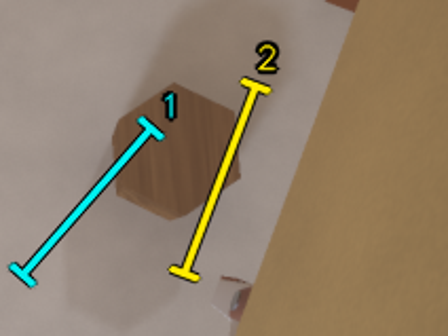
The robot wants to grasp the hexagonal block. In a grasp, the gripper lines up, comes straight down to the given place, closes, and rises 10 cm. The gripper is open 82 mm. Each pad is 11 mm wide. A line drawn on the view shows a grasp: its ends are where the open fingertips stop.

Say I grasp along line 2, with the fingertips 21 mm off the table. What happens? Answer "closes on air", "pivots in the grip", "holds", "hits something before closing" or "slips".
slips
